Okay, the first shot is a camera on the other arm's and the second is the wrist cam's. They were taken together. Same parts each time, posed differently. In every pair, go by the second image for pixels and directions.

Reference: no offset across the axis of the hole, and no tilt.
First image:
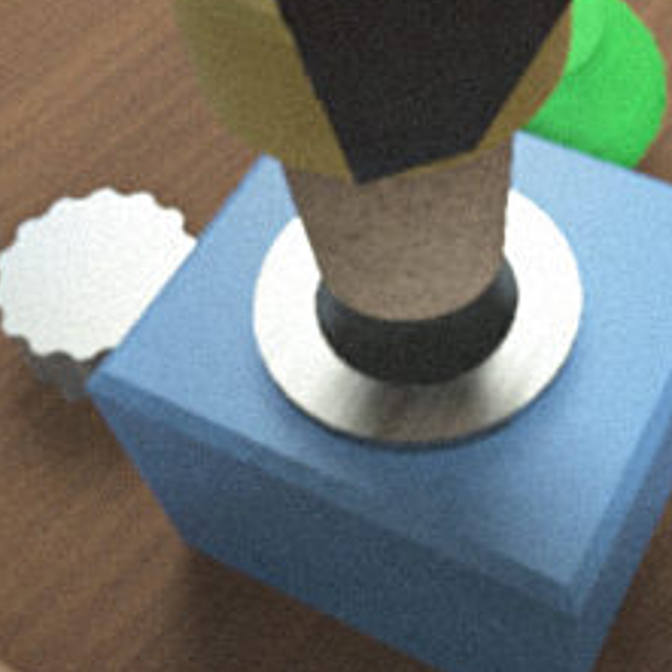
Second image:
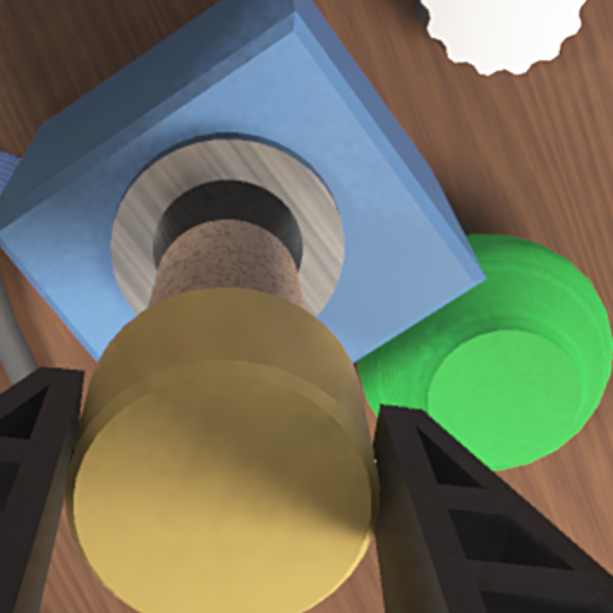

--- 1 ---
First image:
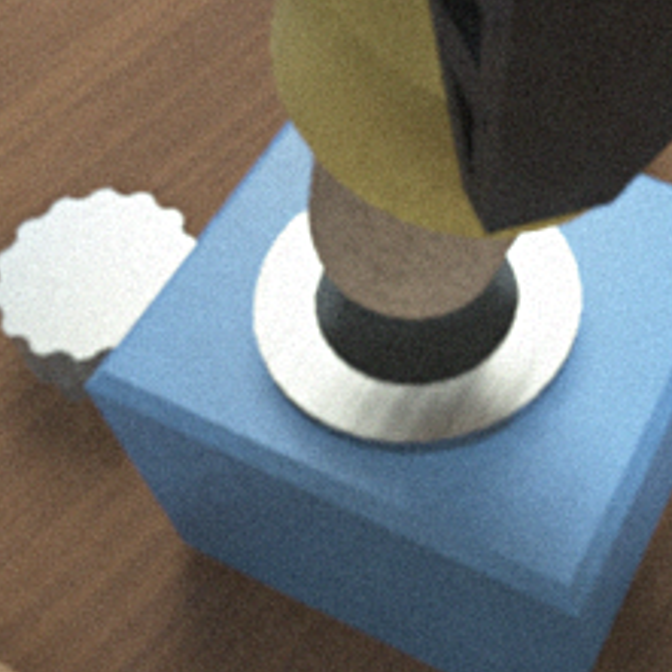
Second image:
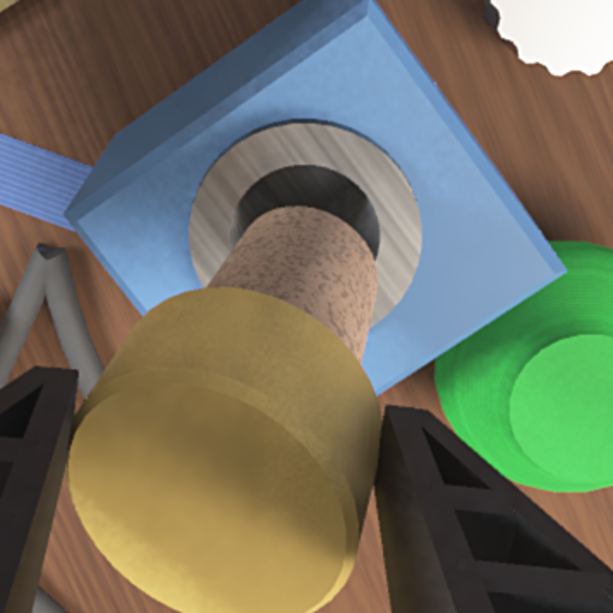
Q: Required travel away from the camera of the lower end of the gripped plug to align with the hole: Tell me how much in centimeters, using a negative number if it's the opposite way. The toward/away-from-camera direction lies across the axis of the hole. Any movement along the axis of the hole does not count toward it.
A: 0.01
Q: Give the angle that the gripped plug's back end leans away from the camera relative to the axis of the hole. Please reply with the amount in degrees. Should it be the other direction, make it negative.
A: 9
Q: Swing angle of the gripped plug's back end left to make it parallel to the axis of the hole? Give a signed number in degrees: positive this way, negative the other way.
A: -15
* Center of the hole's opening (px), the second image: (304, 236)

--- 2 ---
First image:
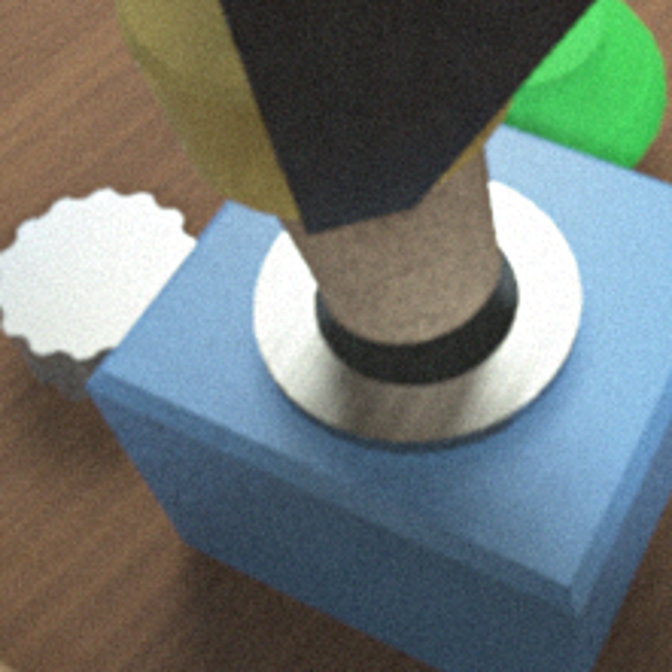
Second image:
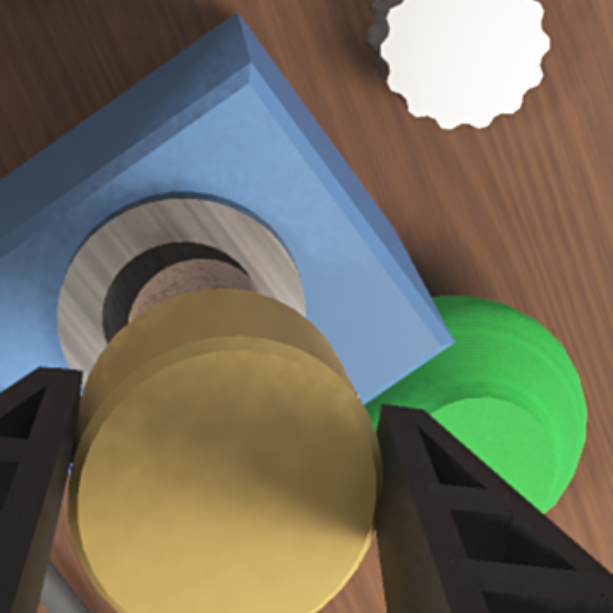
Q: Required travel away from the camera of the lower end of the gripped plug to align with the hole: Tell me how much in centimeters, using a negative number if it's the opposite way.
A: -0.05
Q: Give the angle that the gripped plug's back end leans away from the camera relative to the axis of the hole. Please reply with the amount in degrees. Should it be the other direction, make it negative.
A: -6
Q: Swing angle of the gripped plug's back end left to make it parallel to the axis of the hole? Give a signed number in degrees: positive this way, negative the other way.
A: 4
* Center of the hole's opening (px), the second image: (182, 317)

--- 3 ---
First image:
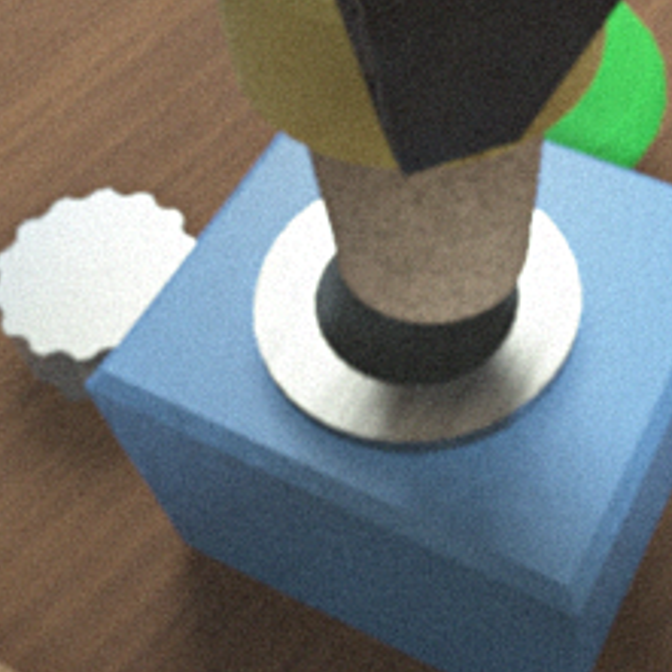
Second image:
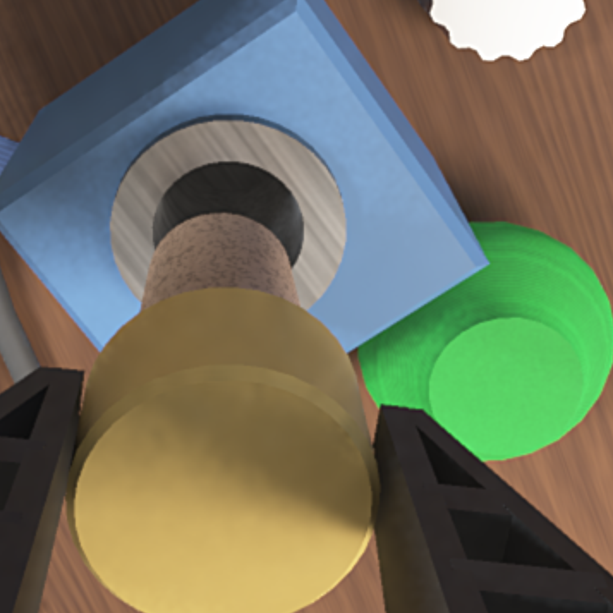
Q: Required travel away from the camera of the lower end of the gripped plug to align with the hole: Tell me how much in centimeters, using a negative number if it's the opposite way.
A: -0.22
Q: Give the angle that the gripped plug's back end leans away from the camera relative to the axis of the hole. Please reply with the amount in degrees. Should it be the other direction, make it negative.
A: 2
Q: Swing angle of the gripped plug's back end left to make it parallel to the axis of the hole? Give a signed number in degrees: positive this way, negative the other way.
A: 2
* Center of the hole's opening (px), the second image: (228, 232)

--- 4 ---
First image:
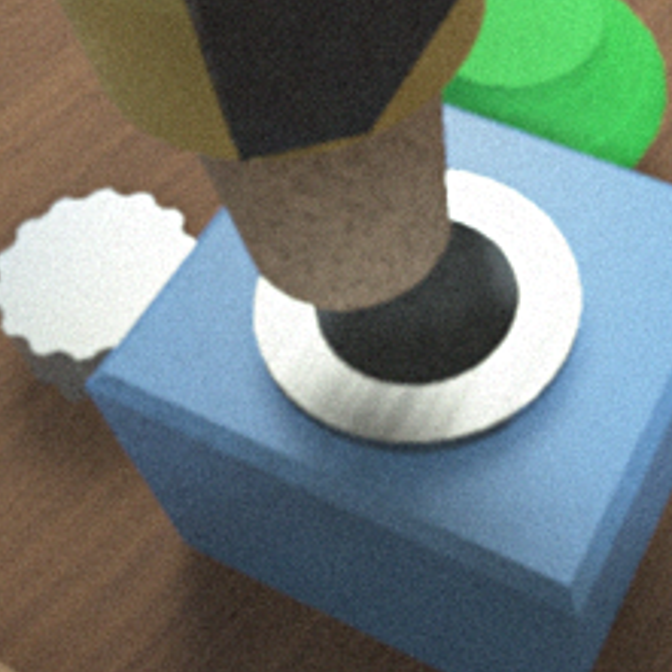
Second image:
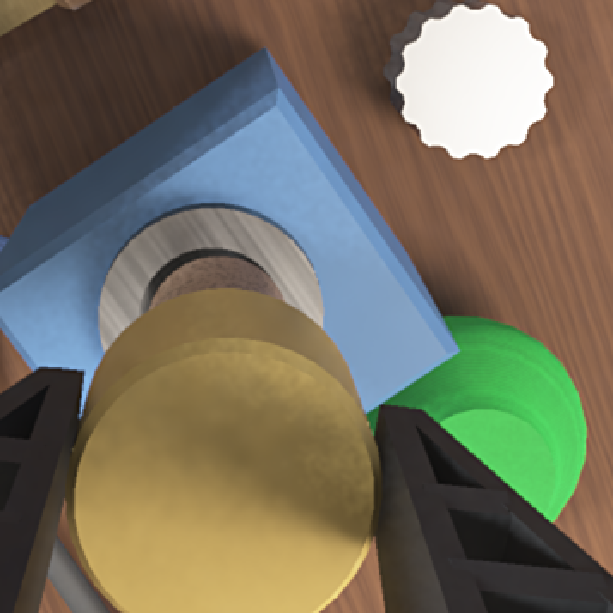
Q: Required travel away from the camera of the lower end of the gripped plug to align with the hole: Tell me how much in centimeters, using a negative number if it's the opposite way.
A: 0.56
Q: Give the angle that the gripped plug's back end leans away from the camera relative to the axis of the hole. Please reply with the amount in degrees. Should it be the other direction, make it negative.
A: -3
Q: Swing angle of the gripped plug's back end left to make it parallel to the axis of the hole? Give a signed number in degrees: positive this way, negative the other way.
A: 1
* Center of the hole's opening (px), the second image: (211, 317)

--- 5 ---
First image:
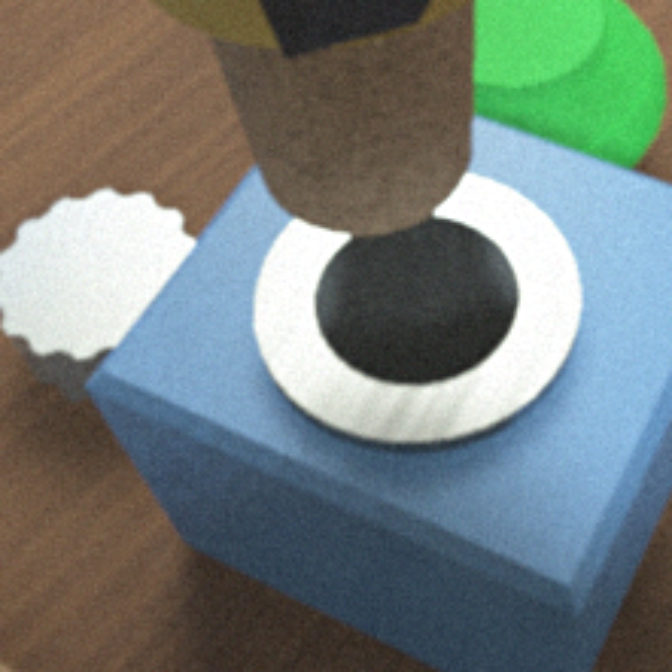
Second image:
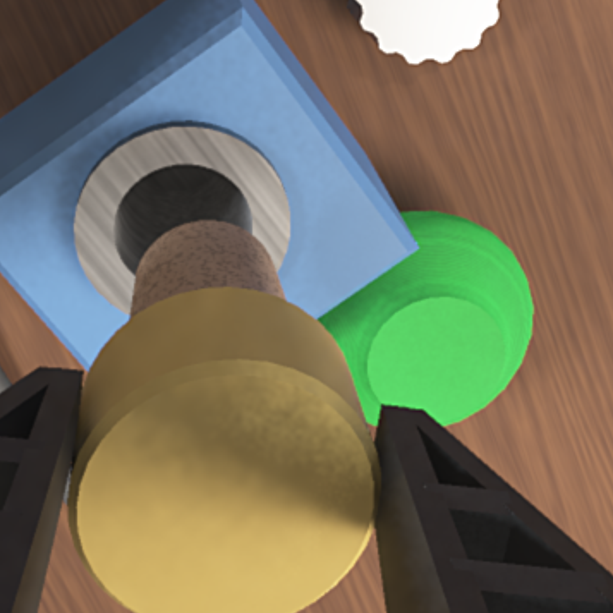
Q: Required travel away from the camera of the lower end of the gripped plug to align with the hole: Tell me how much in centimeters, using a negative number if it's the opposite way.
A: 0.20
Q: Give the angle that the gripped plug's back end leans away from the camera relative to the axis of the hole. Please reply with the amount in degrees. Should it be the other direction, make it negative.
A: 0
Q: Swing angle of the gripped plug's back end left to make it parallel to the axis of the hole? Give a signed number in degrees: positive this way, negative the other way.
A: 0
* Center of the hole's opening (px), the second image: (183, 229)
